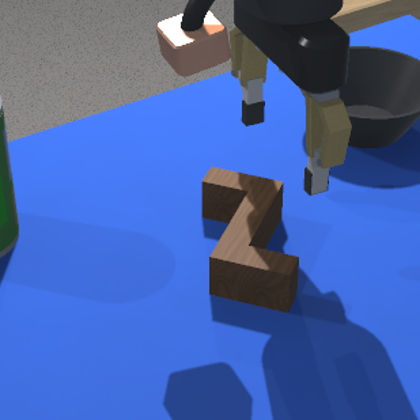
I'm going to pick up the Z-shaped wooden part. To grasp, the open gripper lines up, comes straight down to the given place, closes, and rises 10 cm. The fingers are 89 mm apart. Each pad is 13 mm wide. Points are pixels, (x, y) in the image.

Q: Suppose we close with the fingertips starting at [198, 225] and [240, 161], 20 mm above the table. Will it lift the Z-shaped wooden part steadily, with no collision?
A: Yes.
